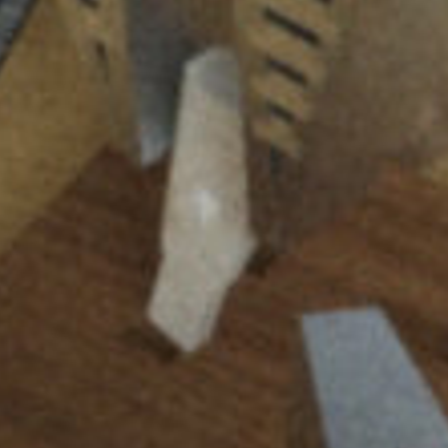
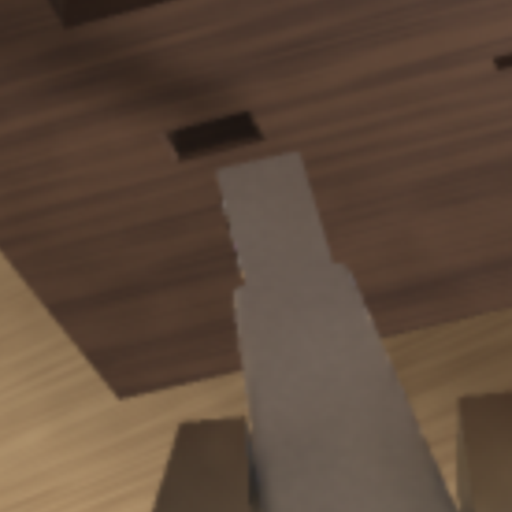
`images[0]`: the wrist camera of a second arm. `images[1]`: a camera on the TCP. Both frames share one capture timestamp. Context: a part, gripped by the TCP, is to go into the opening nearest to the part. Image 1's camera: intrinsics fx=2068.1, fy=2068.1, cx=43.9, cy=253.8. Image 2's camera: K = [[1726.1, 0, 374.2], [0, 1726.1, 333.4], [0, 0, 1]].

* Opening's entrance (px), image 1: (149, 341)
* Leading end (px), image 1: (177, 329)
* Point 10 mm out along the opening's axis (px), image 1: (156, 273)
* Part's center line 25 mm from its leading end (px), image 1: (230, 160)
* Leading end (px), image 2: (259, 172)
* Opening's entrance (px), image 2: (212, 137)
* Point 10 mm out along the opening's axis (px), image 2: (222, 248)
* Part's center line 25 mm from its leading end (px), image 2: (341, 465)
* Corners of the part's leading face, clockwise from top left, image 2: (215, 169), (299, 150), (301, 174), (219, 193)
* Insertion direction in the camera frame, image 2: [-0.12, -0.84, 0.53]
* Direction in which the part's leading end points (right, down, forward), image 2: [-0.25, -0.80, 0.54]
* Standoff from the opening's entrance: 4 mm
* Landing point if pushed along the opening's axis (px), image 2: (254, 129)
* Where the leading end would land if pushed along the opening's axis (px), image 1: (174, 355)
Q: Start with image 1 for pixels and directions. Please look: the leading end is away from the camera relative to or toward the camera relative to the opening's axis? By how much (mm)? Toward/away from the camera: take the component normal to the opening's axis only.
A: Toward, 2 mm
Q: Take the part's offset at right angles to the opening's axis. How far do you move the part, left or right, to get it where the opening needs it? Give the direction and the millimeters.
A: 3 mm left
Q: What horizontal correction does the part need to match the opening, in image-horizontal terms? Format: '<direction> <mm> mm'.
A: left 3 mm
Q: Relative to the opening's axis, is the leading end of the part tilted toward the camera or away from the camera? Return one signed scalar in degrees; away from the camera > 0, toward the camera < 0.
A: 3
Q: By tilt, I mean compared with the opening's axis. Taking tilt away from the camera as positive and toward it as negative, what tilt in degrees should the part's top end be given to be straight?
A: +3°
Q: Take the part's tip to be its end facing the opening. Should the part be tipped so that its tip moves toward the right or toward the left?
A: Its tip should move toward the right.
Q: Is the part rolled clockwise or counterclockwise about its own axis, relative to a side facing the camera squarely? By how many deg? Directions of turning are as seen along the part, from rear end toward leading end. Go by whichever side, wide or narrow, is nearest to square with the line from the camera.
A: Clockwise, 29 deg
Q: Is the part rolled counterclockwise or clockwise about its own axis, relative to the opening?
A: Clockwise
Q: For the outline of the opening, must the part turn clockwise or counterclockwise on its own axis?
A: Counterclockwise
